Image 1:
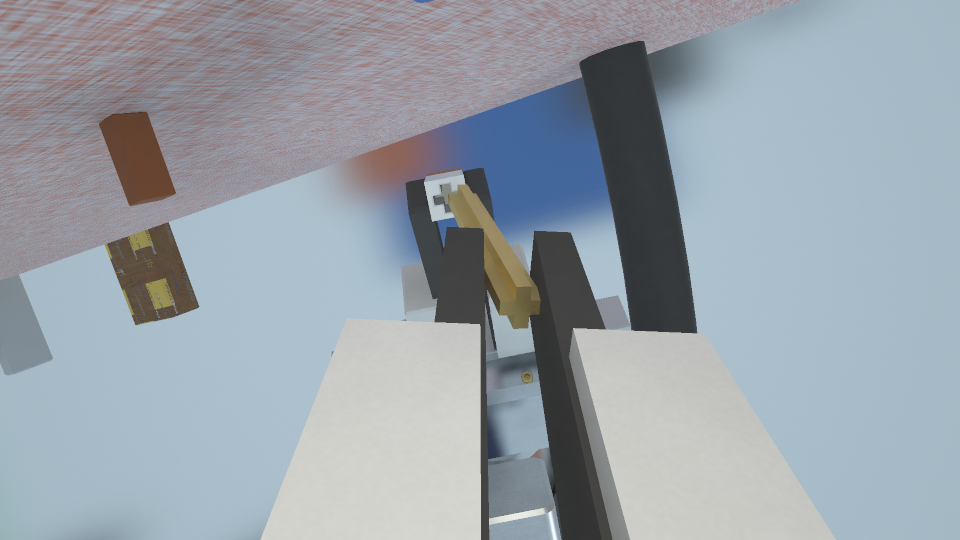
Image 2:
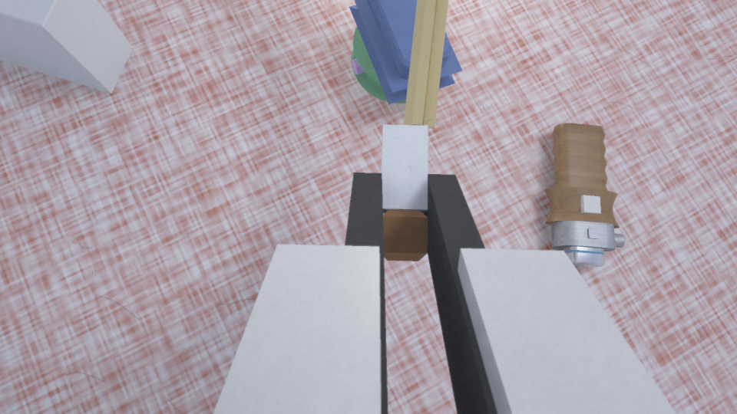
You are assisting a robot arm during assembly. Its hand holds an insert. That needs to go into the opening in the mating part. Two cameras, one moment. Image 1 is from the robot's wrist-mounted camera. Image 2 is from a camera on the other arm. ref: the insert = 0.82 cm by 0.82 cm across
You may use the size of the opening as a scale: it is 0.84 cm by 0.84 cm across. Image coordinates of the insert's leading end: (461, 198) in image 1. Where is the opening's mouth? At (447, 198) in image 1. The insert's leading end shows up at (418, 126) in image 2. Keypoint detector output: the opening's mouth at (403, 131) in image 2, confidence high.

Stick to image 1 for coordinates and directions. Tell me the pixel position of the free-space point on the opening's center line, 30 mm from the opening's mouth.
(448, 212)
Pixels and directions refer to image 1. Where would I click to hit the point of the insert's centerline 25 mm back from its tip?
(476, 223)
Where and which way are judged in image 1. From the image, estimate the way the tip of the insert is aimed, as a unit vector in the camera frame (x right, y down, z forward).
[-0.17, -0.37, 0.91]
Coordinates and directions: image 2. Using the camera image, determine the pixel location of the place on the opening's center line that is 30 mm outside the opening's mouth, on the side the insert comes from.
(405, 29)
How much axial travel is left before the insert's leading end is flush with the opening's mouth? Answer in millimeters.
1 mm
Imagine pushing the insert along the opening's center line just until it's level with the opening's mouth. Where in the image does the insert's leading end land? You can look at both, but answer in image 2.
(418, 131)
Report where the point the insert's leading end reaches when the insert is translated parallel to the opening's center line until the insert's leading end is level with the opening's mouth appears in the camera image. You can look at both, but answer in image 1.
(461, 197)
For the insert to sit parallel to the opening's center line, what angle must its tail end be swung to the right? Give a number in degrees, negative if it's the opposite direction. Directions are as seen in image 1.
-6.6
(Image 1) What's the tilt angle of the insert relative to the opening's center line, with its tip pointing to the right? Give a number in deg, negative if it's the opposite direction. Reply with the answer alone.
-6.6
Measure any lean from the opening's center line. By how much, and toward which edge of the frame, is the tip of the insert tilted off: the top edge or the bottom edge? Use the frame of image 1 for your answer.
8.7° toward the top edge
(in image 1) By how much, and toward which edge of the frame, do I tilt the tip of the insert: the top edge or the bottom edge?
8.7° toward the bottom edge
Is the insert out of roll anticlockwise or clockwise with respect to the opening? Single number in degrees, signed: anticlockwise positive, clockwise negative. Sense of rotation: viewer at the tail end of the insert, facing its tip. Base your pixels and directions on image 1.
-12.6
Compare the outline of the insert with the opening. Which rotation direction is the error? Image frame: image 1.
Clockwise
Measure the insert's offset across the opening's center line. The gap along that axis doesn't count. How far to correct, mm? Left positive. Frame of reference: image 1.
4 mm
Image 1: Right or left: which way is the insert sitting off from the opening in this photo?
right
